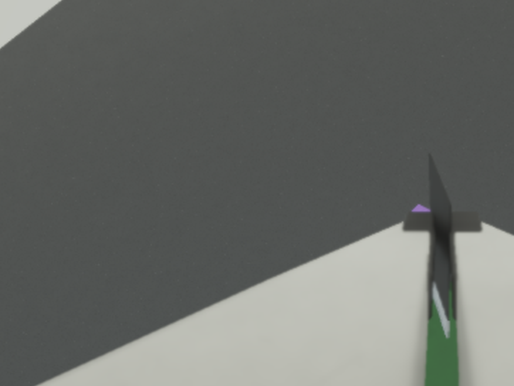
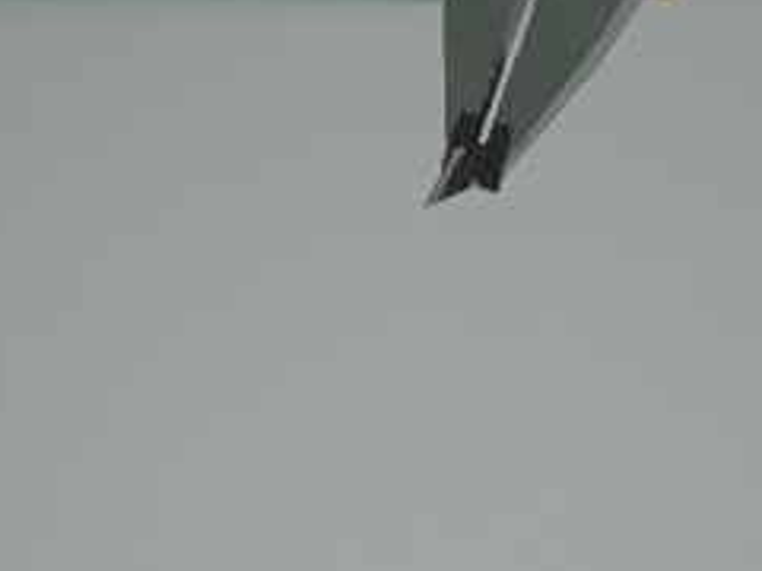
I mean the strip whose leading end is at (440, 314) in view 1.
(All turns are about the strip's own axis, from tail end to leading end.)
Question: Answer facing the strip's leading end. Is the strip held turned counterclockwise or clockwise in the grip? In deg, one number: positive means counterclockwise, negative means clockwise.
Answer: -16
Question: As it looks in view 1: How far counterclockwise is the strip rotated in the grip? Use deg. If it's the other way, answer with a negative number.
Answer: 16
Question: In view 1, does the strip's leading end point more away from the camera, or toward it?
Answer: Away
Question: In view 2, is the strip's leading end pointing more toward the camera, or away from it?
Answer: Toward
